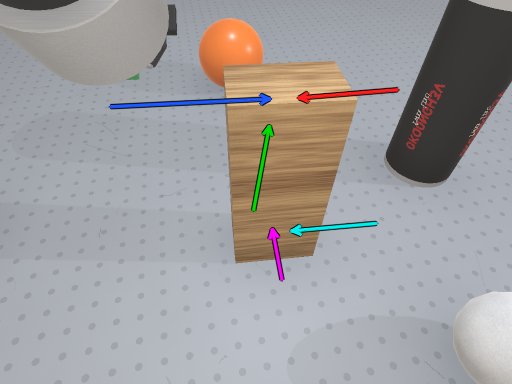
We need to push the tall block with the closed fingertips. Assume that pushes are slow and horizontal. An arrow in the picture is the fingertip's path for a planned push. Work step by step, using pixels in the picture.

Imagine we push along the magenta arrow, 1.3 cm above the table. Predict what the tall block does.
Center of mass: [276, 179]
Path: [281, 279] to [272, 229]
The line of the push goes through the center of mass.
That leaves almost no lever to turn it.
Answer: It slides along with almost no turn.
